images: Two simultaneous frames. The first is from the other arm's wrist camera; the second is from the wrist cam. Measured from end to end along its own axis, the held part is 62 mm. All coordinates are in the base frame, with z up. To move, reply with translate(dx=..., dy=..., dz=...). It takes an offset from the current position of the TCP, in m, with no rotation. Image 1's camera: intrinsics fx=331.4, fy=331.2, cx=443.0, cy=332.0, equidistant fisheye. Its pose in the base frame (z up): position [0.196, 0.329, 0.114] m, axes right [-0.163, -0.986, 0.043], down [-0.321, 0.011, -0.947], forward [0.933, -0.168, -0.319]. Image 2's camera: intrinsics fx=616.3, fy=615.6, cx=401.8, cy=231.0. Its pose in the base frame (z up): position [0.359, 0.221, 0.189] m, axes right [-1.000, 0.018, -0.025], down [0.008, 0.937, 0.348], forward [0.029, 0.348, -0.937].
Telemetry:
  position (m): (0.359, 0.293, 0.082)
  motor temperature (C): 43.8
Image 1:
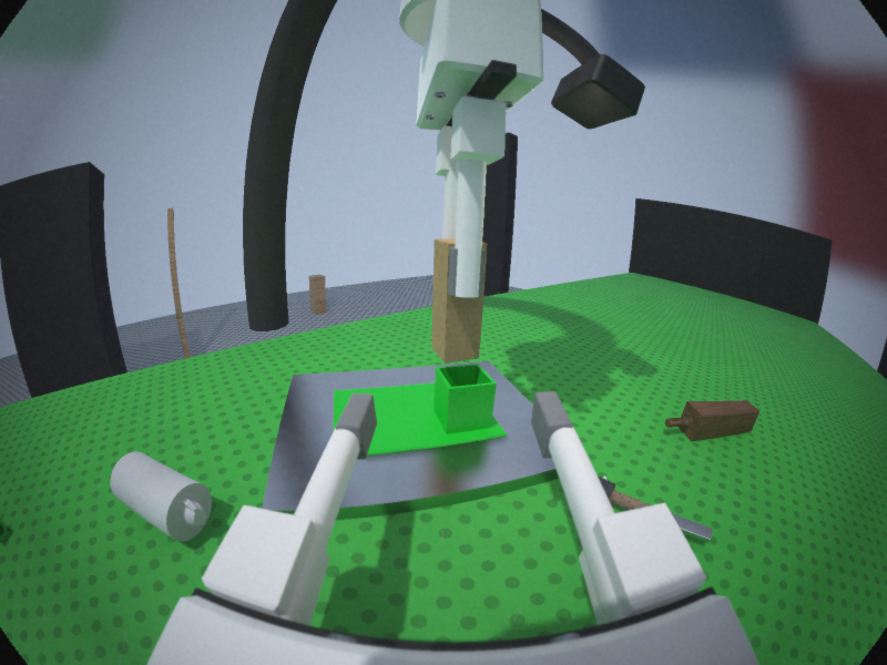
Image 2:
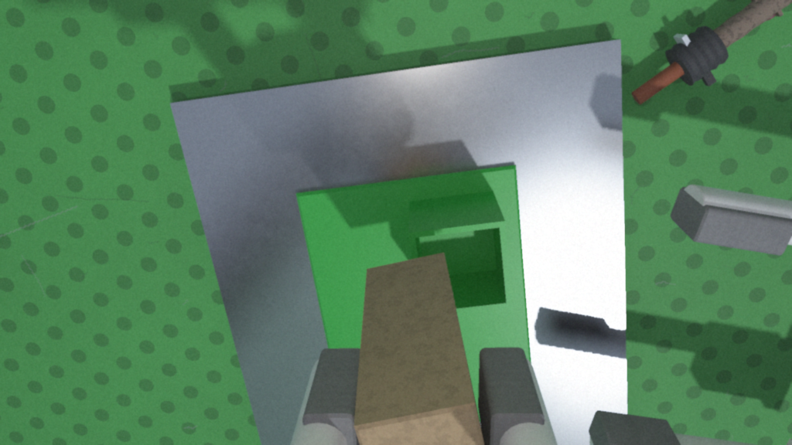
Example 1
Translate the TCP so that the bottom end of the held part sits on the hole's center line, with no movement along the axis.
translate(dx=-0.013, dy=-0.003, dz=0.000)
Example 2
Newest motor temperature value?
43.8 C
